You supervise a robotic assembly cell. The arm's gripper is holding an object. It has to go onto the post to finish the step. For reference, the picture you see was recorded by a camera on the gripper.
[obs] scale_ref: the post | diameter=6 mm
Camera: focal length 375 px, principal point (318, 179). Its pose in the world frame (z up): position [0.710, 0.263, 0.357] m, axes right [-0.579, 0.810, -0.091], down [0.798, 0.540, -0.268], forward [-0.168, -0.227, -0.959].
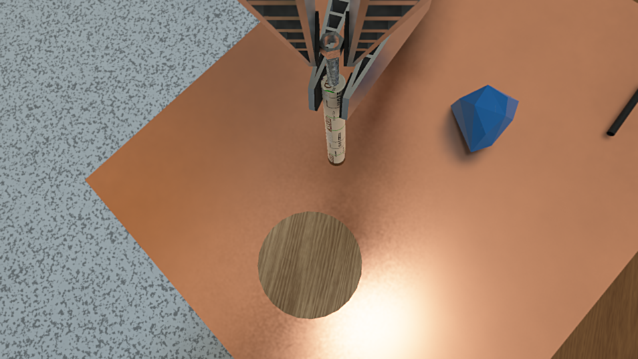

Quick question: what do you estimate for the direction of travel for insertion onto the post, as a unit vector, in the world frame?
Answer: [0.08, 0.02, -1.00]
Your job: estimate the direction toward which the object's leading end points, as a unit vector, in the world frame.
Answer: [0.03, 0.05, -1.00]
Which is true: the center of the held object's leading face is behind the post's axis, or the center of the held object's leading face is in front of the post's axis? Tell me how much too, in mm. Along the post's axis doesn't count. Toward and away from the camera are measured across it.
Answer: Behind, 0.8 mm
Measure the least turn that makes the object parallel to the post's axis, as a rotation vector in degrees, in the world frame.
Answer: [-2, -3, 0]
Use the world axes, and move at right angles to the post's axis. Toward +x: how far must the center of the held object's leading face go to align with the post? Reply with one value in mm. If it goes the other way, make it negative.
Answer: +0.7
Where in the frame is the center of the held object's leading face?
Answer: (332, 49)
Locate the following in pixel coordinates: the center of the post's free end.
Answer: (332, 55)
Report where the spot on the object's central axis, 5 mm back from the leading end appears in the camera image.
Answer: (331, 41)
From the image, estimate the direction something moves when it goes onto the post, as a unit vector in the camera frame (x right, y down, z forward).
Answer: [0.06, 0.34, 0.94]
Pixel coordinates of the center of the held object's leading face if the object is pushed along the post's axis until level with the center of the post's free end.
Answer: (332, 53)
